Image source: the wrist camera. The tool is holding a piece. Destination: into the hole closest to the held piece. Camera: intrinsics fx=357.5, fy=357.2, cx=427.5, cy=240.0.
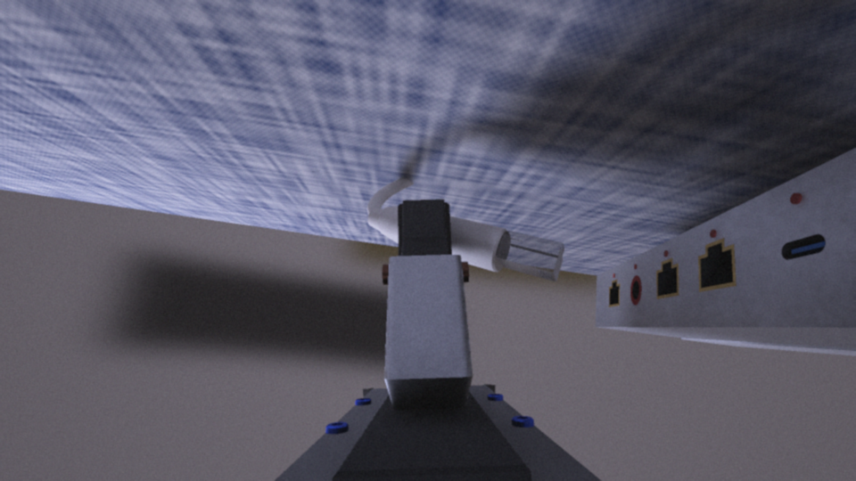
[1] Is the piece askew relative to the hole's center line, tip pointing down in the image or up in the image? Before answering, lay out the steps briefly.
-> Tip at [558, 265]
50 mm back along its center line: [399, 224]
If it were straight, that would be at [374, 248]
The difference has a component of 27.0 px up in the image
At about 3.28 px/mm, that's 27.0 / 3.28 = 8.2 mm
Its back end leans asin(8.2 / 50) = 9° that way, so its tip points down in the image
Answer: Down
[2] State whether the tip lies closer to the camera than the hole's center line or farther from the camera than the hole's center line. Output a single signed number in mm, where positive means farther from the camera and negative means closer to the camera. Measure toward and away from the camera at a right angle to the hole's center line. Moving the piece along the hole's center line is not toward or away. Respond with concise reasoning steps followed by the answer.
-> Tip at [558, 265], hole at [715, 269]
Gap along the axis ≈ 34.2 mm
Pushed straight in, it lands at [708, 280]
Its miss has a component of 6.0 px farther from the camera
Scale that way ≈ 2.48 px/mm
Offset = 6.0 / 2.48 = 2.4 mm
Answer: 2.4
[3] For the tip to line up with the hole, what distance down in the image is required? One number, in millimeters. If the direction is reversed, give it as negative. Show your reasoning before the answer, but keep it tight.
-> Tip at [558, 265], hole at [715, 269]
Gap along the axis ≈ 34.2 mm
Pushed straight in, it lands at [708, 280]
Its miss has a component of 11.0 px down in the image
Scale that way ≈ 4.24 px/mm
Offset = 11.0 / 4.24 = 2.6 mm
Answer: -2.6
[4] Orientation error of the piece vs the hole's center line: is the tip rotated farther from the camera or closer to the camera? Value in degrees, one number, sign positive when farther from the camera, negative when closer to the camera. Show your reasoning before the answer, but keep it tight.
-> If it were straight, the piece would be seen about 81° from end-on
It's seen about 97° from end-on
Its back end leans 97 - 81 = 16° farther from the camera, so its tip points closer to the camera
Answer: -16
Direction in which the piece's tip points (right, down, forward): [0.86, 0.23, -0.46]
